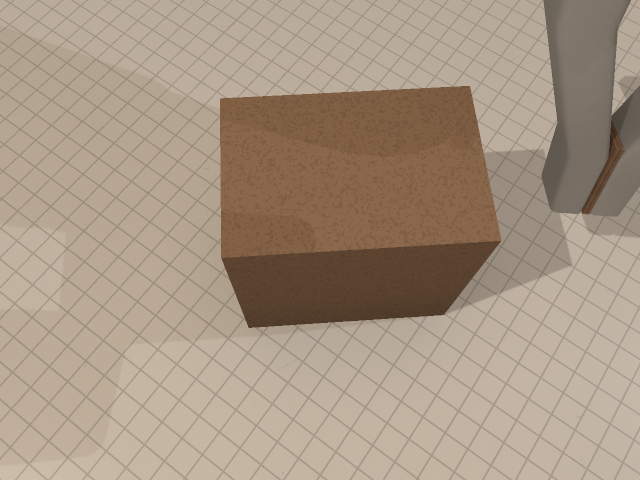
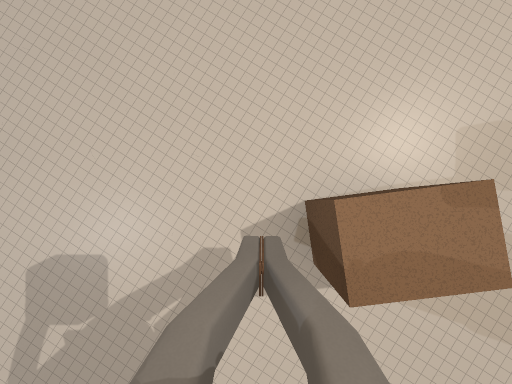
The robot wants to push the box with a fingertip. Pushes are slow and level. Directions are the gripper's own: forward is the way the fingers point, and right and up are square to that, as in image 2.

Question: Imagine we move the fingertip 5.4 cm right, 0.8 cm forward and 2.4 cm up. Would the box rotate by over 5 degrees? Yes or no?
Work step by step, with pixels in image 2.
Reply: The push goes from (261, 250) to (358, 206).
In image 2, it goes mostly right.
The center of mass is at (380, 232). Projected to the push's height, it's at (391, 235).
The push's line passes above the center of mass.
Pushing right, above the center of mass, turns it clockwise.
Answer: Yes
